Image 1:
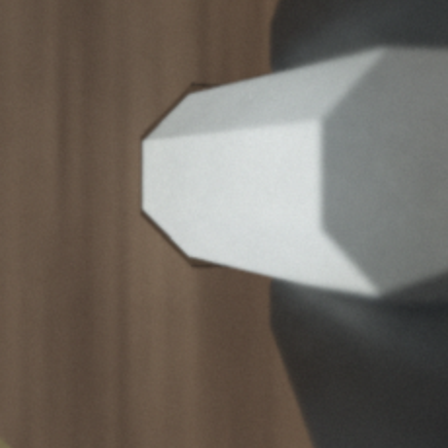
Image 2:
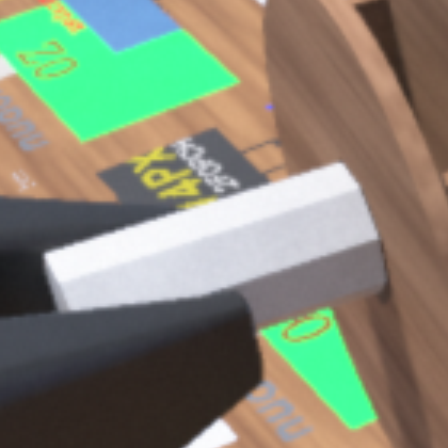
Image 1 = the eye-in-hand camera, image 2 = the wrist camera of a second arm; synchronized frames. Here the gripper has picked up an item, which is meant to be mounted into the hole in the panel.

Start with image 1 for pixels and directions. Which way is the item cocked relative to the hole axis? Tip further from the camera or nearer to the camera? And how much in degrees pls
0°

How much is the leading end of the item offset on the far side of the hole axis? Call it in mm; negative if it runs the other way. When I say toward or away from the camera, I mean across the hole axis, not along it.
-1

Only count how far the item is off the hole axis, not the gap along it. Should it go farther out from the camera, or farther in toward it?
Farther out from the camera, 1 mm.
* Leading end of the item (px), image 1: (220, 175)
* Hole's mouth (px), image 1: (227, 175)
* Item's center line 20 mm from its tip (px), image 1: (294, 175)
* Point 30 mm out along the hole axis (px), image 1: (353, 175)
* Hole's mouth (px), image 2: (362, 233)
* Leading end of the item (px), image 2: (360, 228)
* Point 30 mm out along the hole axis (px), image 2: (165, 296)
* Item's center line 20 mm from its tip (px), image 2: (229, 270)
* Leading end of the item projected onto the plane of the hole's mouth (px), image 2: (361, 227)
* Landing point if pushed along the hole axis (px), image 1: (219, 175)

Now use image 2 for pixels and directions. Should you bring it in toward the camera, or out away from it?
Out away from it

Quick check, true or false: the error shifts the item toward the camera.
True

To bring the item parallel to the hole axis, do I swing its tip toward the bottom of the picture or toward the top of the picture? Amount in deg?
0°
